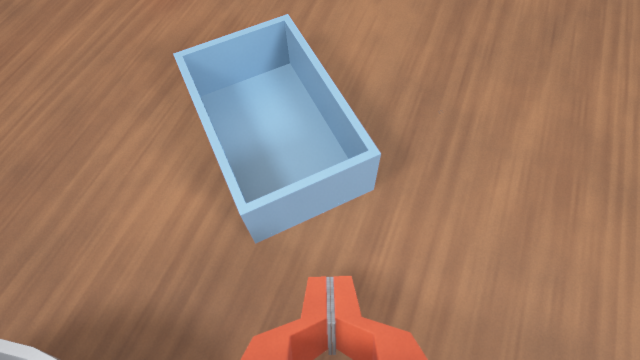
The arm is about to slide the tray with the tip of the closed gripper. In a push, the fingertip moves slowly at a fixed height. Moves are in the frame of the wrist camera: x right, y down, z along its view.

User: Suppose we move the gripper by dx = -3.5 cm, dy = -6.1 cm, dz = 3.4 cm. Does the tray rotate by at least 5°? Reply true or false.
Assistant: true

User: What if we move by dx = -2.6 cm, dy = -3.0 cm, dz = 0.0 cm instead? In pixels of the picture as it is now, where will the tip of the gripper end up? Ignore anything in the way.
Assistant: [266, 220]

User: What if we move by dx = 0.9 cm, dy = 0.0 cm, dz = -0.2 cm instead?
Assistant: [353, 292]
